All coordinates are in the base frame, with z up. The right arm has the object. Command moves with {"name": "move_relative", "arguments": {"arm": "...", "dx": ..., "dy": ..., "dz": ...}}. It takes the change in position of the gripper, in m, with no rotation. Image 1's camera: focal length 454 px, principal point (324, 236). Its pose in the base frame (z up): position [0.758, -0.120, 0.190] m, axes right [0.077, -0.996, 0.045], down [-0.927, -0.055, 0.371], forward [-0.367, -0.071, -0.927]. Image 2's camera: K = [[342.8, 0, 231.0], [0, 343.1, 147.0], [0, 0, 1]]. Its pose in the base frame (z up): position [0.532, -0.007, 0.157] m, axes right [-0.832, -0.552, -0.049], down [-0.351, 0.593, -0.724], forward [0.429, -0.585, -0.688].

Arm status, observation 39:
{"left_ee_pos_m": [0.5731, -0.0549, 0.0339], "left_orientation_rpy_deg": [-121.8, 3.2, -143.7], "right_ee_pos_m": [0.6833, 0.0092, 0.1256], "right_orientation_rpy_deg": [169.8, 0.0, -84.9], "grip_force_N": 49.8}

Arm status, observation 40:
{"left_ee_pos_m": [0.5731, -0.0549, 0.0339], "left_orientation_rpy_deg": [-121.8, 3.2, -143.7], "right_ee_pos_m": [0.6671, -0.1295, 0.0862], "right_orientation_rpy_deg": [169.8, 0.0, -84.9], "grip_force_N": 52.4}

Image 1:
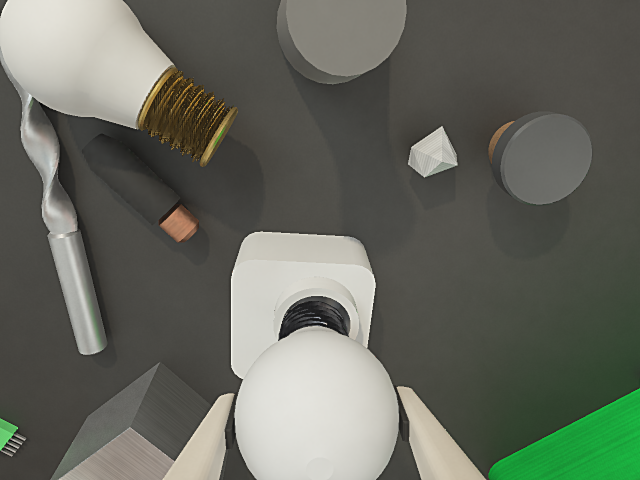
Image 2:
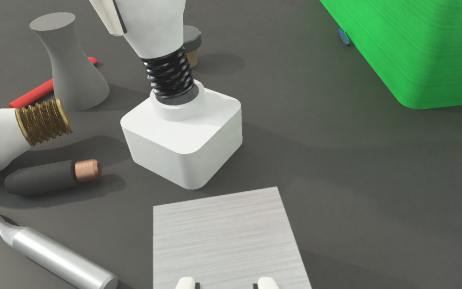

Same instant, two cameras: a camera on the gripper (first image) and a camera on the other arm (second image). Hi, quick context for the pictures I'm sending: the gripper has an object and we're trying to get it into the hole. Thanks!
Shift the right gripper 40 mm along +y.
{"name": "move_relative", "arguments": {"arm": "right", "dx": 0.0000, "dy": 0.0400, "dz": 0.0000}}
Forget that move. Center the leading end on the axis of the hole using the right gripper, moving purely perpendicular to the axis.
{"name": "move_relative", "arguments": {"arm": "right", "dx": 0.0001, "dy": -0.0014, "dz": 0.0000}}
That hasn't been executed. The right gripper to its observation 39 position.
{"name": "move_relative", "arguments": {"arm": "right", "dx": 0.0162, "dy": 0.1387, "dz": 0.0394}}
